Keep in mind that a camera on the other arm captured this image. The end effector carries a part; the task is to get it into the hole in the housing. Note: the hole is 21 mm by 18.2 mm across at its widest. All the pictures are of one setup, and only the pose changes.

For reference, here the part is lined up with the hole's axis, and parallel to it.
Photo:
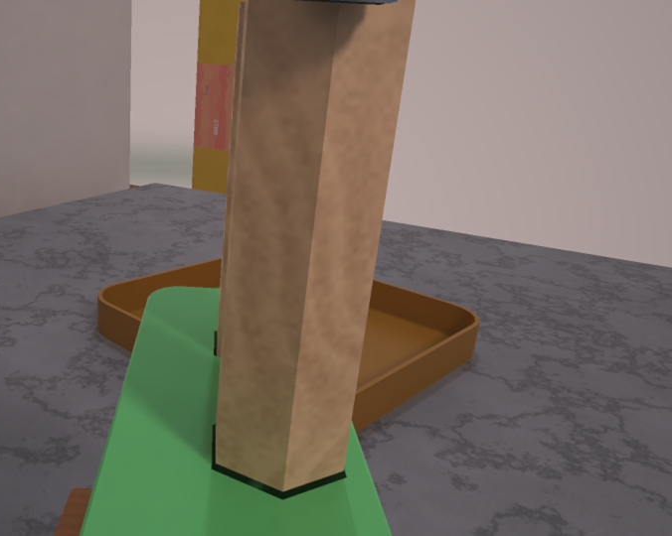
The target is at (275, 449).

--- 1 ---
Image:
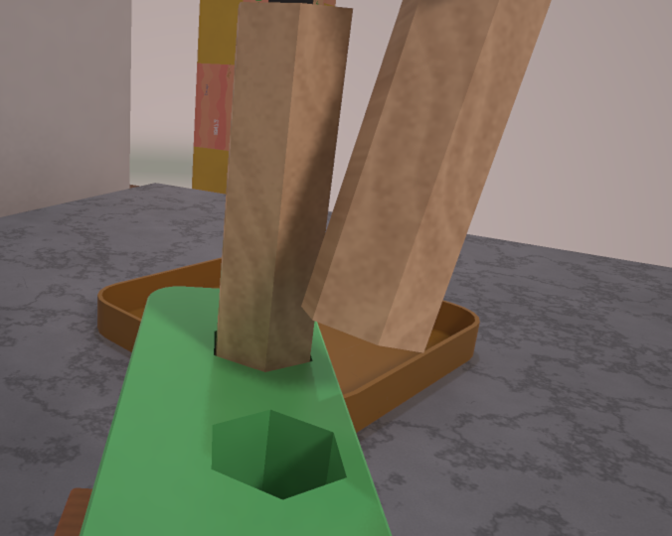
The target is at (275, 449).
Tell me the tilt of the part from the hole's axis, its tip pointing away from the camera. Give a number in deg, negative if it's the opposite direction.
-14

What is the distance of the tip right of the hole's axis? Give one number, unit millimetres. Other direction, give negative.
9.7

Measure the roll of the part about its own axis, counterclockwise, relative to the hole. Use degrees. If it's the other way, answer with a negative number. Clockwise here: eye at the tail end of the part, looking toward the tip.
0

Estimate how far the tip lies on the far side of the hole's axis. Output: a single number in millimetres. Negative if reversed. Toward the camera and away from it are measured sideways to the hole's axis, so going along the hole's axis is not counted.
15.3
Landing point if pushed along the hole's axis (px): (347, 406)

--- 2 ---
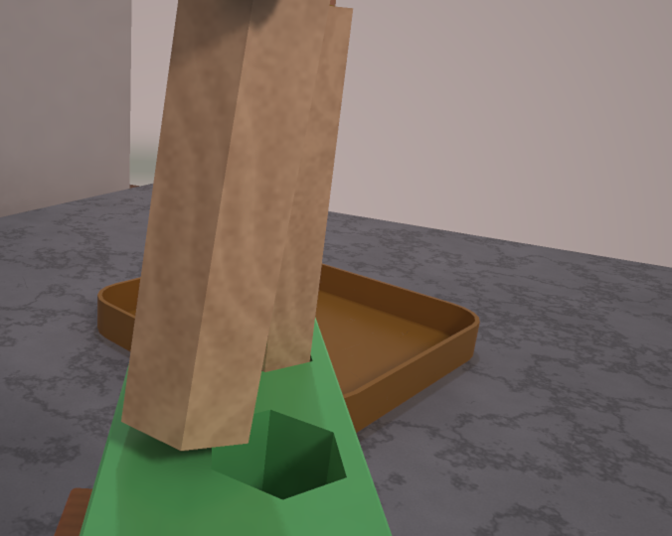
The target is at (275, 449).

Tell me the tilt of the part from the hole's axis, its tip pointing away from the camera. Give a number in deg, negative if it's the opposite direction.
-7

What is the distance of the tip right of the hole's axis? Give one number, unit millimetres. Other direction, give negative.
-12.8

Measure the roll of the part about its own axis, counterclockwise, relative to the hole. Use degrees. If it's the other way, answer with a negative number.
-3
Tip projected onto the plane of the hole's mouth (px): (186, 441)

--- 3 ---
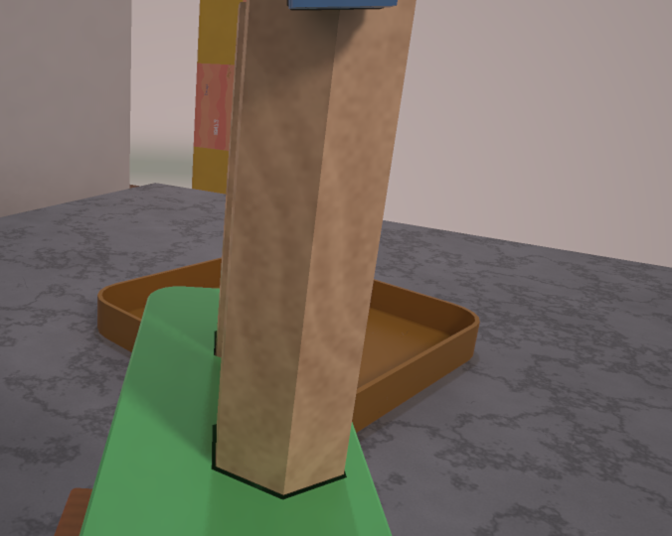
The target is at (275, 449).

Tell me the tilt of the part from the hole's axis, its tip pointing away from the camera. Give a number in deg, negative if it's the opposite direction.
0

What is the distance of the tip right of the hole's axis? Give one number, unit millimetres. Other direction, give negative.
0.1

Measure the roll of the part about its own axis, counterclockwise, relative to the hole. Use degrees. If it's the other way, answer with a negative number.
0

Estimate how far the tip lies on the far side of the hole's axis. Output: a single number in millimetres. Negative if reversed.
0.1
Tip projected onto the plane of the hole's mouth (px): (276, 449)
